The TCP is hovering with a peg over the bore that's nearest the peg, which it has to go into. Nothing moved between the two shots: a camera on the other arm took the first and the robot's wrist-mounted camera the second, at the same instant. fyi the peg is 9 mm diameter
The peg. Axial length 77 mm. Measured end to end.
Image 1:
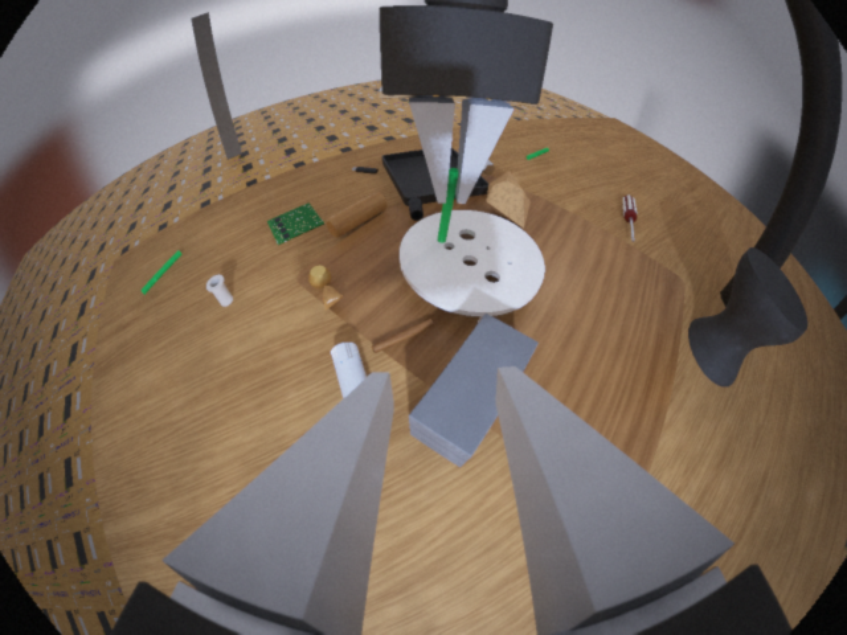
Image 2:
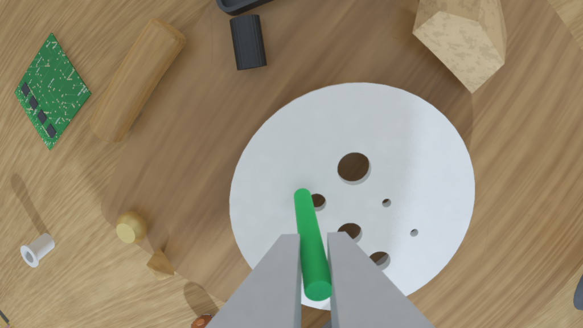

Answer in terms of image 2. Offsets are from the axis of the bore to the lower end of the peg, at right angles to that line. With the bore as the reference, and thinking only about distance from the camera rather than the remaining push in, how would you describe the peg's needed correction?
Further from the camera

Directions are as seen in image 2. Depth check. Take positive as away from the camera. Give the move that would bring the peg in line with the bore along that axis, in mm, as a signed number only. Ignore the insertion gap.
+5.2

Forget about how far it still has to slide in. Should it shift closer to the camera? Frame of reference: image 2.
No

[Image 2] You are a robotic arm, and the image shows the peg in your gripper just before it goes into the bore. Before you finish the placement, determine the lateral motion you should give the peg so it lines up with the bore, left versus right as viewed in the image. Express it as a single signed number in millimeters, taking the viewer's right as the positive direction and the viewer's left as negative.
+7.2 mm

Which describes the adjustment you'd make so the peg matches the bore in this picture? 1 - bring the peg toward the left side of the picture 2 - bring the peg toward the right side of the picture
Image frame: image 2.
2

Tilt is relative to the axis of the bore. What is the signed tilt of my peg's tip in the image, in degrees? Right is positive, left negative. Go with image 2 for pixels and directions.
-5°

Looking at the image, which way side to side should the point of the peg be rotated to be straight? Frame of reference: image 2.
Right
